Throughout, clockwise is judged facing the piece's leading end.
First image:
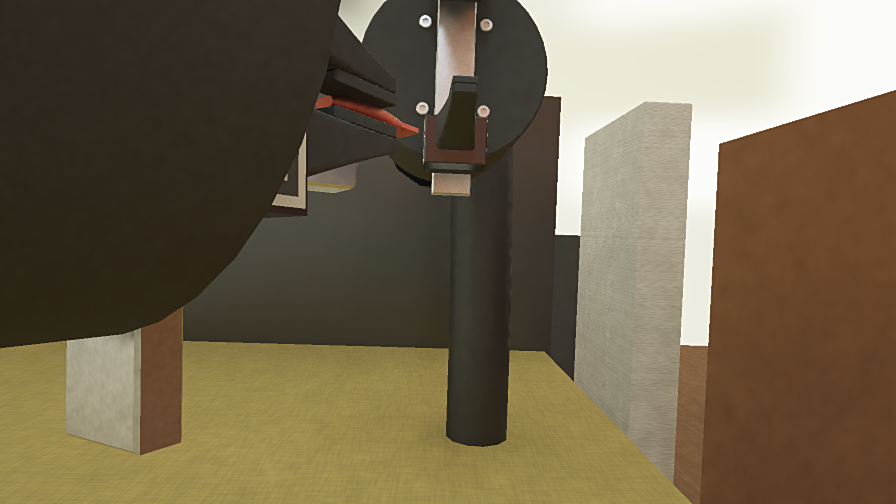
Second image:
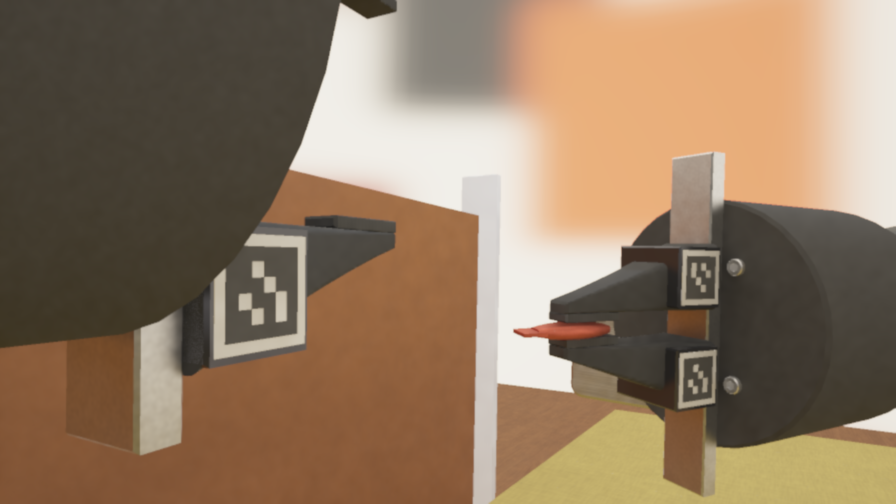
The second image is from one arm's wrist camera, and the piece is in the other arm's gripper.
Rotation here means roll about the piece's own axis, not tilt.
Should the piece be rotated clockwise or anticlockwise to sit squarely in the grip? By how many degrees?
Anticlockwise, 7°

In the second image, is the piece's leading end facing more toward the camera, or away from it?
Toward

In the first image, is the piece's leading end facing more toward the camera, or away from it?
Away

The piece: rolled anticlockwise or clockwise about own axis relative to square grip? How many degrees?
Clockwise, 7°
